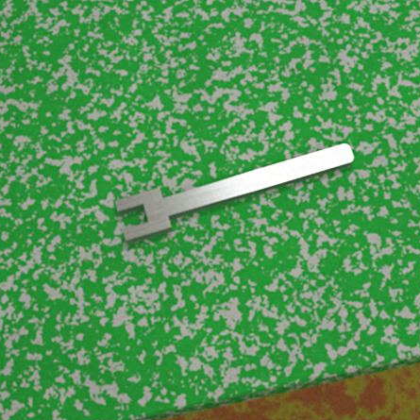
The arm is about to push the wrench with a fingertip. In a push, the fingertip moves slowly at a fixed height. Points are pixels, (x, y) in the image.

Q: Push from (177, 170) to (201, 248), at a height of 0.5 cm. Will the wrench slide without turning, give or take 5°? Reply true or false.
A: false

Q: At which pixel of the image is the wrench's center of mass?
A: (226, 191)
